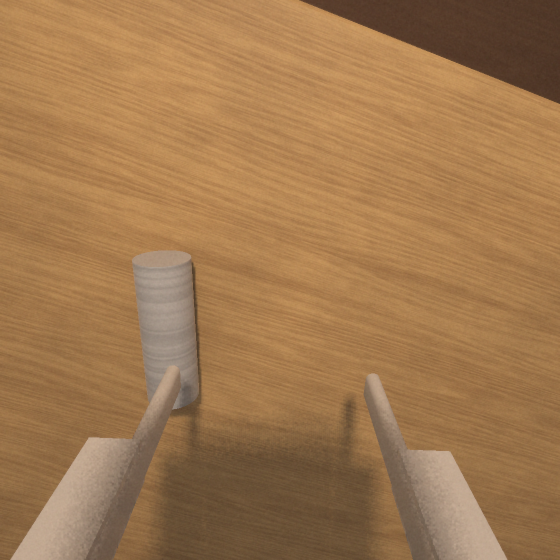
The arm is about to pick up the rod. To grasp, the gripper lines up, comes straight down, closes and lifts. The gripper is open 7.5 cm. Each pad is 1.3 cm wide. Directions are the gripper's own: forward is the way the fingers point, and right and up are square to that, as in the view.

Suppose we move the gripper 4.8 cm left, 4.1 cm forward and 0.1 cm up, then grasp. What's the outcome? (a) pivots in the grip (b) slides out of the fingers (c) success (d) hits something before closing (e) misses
c

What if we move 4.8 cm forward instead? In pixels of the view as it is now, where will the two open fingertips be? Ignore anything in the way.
[203, 324] and [346, 330]

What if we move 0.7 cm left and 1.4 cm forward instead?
[172, 358] and [342, 365]
